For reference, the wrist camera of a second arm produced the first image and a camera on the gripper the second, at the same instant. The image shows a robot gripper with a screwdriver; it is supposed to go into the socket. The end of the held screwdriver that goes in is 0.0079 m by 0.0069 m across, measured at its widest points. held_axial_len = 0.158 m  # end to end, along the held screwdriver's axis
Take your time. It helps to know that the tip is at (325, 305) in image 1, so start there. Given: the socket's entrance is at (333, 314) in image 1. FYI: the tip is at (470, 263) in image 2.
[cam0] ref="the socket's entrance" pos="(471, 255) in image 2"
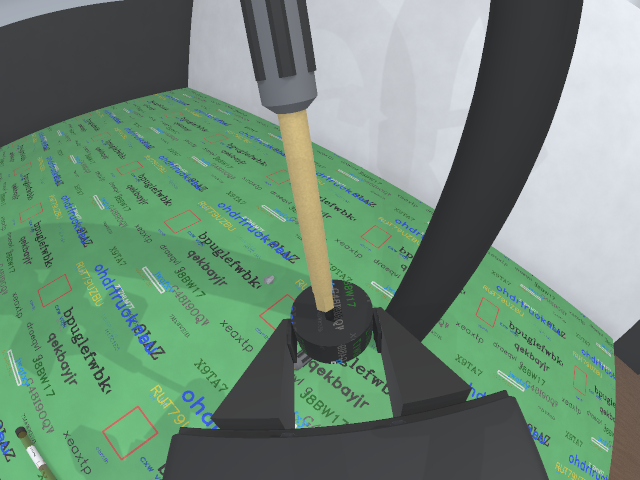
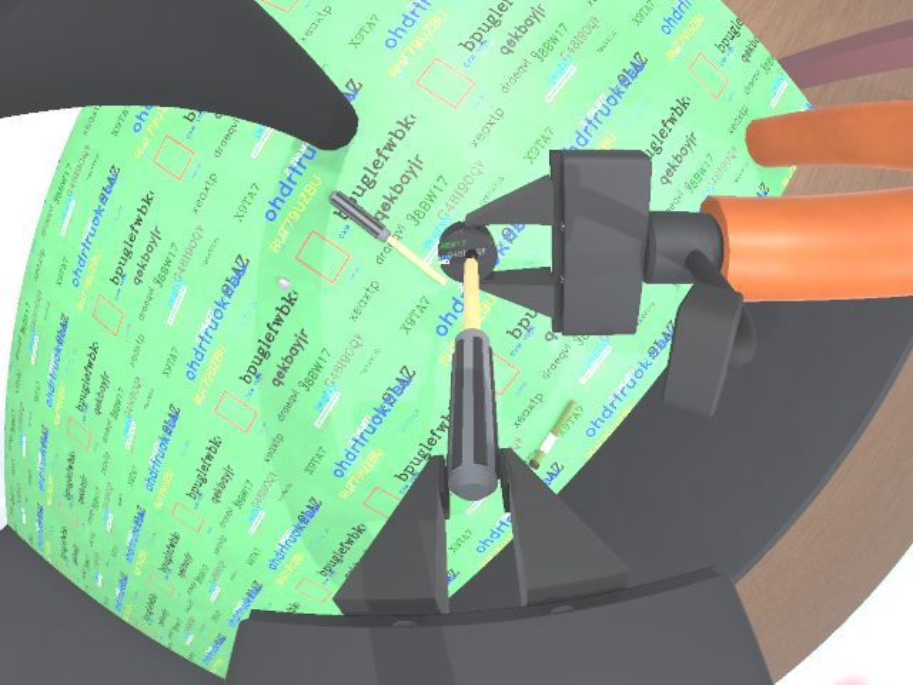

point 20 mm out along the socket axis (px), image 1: (328, 283)
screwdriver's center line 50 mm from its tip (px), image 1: (306, 199)
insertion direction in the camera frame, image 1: [0.13, 0.74, 0.66]
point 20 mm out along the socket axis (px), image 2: (474, 269)
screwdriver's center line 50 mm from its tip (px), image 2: (471, 305)
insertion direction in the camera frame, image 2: [-0.03, -0.58, 0.81]
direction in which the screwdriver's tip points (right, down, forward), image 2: [0.04, -0.59, 0.81]
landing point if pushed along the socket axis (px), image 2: (470, 259)
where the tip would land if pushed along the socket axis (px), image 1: (326, 312)
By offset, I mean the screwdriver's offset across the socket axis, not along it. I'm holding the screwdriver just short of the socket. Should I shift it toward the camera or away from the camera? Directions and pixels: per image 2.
I should shift it toward the camera.
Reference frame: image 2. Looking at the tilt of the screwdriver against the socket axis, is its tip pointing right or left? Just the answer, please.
right
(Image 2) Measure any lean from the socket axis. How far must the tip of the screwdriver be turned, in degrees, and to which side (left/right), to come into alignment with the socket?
4 degrees, left
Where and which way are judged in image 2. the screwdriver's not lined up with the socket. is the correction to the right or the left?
to the right
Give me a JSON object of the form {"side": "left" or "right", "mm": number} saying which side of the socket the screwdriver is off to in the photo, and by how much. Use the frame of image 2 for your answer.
{"side": "left", "mm": 1.2}
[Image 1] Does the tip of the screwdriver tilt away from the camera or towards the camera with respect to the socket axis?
towards
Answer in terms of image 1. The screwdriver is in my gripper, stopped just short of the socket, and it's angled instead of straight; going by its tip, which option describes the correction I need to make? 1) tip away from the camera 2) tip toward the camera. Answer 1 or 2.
1
